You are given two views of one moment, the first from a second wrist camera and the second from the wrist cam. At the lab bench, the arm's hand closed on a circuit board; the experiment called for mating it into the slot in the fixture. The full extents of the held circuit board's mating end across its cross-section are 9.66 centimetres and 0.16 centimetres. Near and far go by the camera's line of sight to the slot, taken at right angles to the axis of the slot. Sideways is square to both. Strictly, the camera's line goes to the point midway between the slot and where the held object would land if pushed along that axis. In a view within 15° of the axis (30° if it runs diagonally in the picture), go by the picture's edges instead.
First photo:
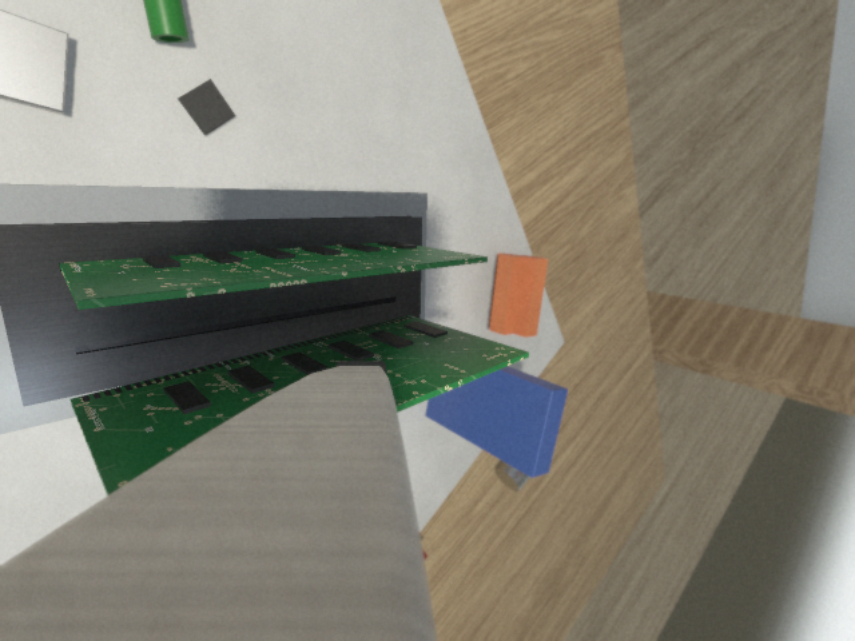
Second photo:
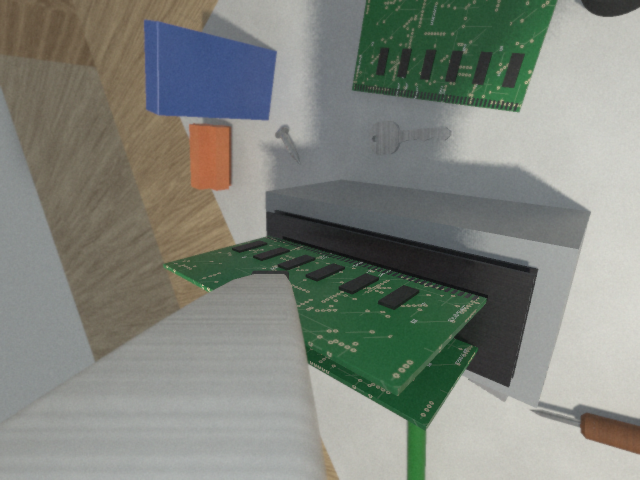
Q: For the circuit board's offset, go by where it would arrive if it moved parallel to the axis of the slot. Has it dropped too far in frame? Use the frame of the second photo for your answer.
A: No

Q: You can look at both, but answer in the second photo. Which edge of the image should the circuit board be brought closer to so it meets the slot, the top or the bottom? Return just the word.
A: bottom

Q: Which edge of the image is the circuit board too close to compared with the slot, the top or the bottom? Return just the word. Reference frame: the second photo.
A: top

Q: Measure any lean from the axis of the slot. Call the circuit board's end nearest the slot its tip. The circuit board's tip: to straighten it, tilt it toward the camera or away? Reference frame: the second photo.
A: Away, by 2°.

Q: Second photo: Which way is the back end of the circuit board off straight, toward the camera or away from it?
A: Away from the camera, by 2°.

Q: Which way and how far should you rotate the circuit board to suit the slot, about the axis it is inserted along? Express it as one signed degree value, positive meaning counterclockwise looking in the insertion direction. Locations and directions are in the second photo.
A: -2°

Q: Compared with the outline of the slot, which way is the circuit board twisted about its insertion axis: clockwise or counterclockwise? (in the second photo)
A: It's twisted counterclockwise.

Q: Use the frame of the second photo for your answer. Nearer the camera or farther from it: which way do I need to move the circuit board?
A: Farther from it.
